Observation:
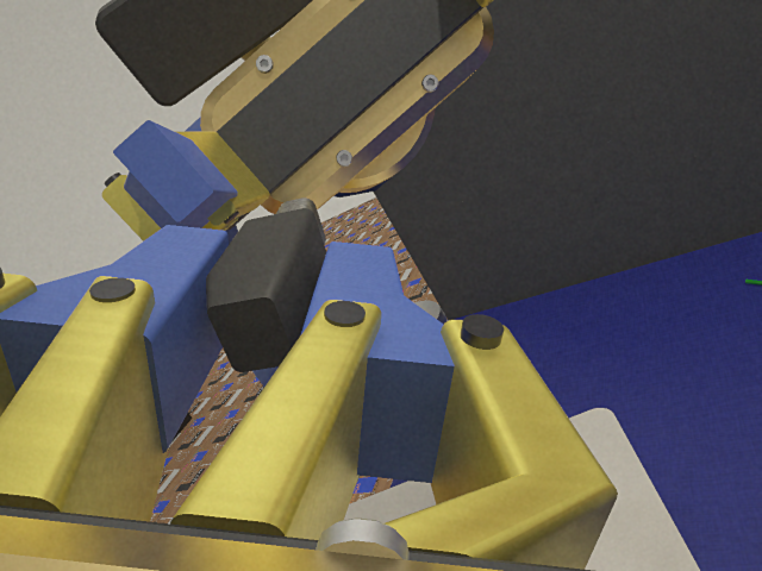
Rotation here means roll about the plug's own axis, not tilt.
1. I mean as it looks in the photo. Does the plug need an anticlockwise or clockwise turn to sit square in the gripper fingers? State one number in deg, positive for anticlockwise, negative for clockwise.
-18

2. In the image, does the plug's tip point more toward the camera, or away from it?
away

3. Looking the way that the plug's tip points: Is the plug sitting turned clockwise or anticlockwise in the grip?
anticlockwise

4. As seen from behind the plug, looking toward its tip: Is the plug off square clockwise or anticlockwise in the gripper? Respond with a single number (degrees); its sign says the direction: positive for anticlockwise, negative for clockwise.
18

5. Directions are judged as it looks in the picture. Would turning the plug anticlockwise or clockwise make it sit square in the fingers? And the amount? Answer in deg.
clockwise, 18°
